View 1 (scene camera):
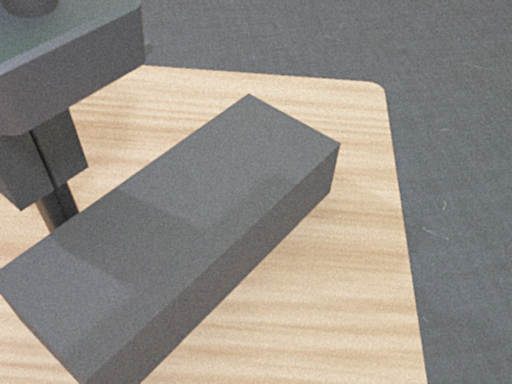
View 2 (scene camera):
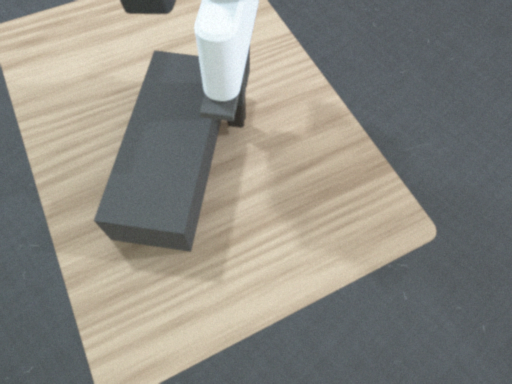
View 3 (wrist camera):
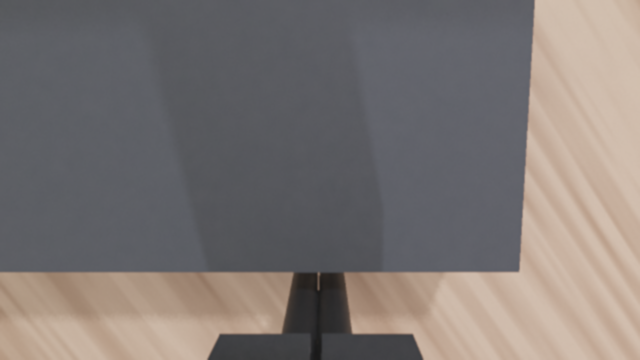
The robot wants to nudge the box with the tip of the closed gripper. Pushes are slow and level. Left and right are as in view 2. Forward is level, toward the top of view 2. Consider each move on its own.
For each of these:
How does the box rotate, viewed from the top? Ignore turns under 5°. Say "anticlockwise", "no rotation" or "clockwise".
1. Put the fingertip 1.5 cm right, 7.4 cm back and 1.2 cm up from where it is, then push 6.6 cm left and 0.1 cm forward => clockwise
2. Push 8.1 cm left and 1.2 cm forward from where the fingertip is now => anticlockwise
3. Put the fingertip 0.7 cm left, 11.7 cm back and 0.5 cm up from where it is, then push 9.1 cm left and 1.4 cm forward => clockwise
